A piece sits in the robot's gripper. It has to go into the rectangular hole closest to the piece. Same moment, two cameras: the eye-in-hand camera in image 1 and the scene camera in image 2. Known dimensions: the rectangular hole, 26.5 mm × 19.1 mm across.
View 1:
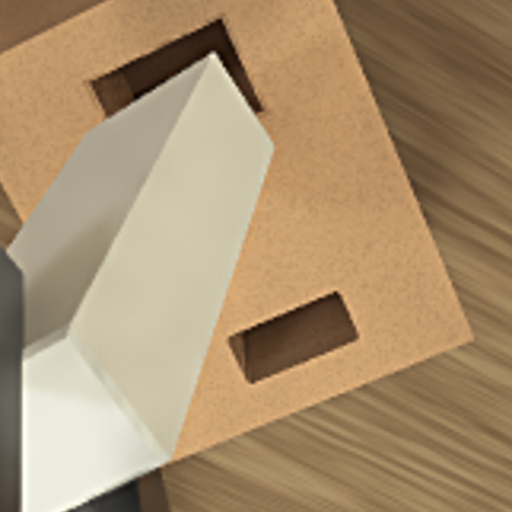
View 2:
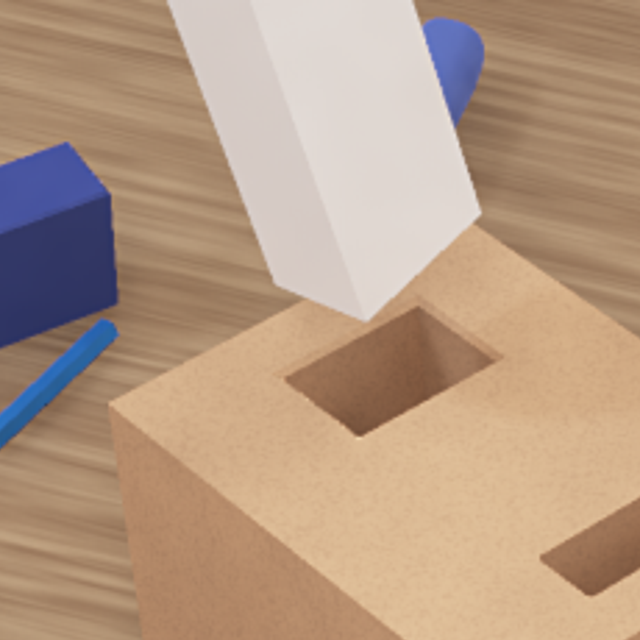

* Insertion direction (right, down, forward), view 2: [0.02, 0.73, 0.68]
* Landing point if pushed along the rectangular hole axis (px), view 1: (176, 98)
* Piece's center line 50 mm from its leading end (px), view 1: (120, 256)
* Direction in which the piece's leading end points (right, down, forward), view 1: [0.24, -0.47, 0.85]
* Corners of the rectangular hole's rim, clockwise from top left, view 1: (88, 83), (221, 19), (264, 112), (134, 172)
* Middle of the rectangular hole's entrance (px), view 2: (389, 365)
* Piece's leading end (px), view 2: (380, 253)

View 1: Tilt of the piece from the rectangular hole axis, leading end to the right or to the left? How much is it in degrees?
Right, 12°

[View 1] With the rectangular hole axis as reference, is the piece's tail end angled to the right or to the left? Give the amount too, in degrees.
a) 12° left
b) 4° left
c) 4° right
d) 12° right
a
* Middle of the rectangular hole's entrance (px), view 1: (176, 97)
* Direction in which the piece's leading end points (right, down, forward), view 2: [0.21, 0.67, 0.71]
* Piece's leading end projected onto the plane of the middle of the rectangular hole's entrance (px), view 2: (389, 365)
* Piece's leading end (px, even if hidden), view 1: (180, 137)
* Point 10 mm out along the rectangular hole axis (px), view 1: (178, 115)
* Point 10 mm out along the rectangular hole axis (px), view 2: (384, 312)

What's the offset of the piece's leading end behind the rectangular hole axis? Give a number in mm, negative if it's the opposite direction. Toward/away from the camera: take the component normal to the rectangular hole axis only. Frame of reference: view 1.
0
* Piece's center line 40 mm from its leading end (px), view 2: (305, 40)

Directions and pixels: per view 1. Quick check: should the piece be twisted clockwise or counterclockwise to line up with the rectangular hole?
clockwise

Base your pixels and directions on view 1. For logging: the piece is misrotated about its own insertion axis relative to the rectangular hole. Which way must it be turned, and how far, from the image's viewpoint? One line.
clockwise 9 degrees
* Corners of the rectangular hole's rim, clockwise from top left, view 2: (281, 373), (417, 300), (496, 356), (359, 432)

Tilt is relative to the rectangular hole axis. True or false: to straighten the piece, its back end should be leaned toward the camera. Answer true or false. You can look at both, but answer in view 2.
false
